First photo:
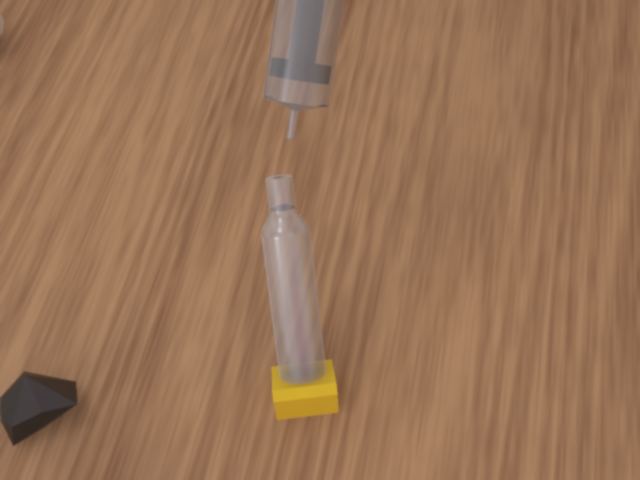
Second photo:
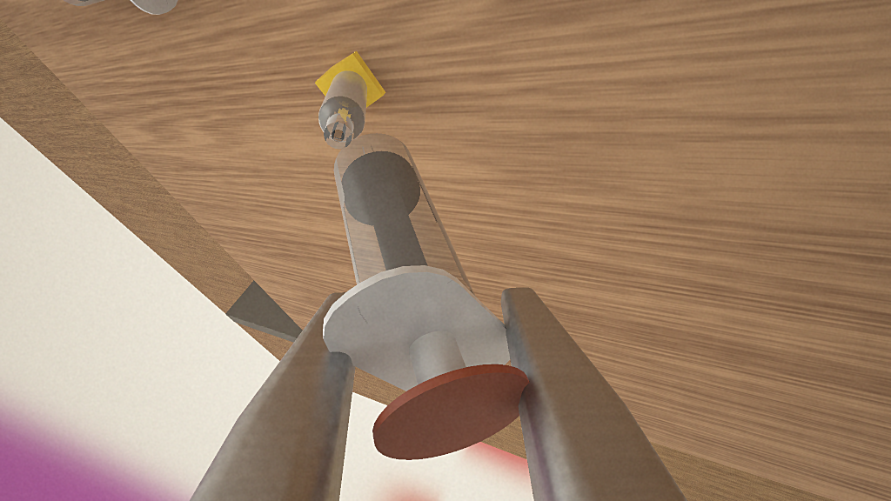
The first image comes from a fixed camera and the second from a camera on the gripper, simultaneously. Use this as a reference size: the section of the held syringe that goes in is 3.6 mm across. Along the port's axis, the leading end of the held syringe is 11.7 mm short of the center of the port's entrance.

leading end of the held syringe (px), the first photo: [290, 138]
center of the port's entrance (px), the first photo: [279, 177]
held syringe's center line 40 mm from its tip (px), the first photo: [307, 22]
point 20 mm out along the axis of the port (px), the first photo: [272, 119]
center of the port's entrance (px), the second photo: [337, 135]
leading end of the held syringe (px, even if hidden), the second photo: [367, 146]
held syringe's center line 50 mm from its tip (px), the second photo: [402, 255]
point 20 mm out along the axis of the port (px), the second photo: [332, 156]
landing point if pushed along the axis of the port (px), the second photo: [367, 135]
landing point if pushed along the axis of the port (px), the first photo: [294, 171]

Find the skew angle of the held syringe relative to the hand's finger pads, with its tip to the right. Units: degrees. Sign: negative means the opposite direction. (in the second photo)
-15

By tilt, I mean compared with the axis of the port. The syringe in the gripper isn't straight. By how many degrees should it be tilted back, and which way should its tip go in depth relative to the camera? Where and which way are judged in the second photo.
9°, tip away from the camera

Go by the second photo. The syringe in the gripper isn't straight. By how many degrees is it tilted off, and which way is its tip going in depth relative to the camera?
9°, tip toward the camera

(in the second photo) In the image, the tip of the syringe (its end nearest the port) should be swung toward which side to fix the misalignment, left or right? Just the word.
right

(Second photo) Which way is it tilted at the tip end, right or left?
left

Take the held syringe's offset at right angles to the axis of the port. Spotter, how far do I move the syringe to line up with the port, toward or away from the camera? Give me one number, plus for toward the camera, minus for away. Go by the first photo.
+8 mm

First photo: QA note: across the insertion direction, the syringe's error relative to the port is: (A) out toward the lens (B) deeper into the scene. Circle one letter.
B
